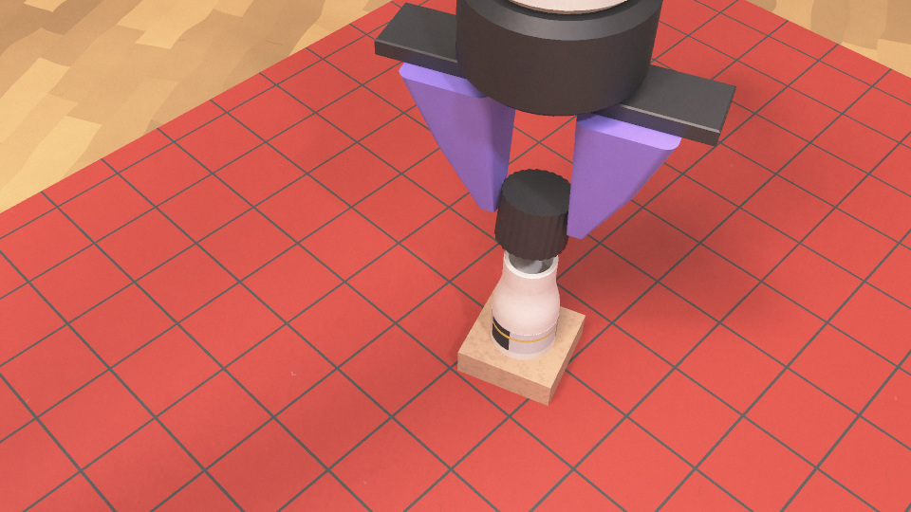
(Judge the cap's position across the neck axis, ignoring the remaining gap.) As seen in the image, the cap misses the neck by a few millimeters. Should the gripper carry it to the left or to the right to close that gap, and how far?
To the right, 0.9 mm

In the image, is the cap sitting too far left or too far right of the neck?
Left

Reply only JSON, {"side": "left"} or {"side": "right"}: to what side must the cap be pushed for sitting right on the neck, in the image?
{"side": "right"}

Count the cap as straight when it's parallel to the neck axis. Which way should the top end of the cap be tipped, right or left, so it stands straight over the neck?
It should be tipped left.

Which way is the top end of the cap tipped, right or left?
It's tipped right.

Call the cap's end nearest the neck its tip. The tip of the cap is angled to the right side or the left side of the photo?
It is angled to the left side.

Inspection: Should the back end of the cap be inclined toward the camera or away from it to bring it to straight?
The back end should be inclined 7° toward the camera.

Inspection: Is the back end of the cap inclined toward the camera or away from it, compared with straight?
The back end is inclined 7° away from the camera.
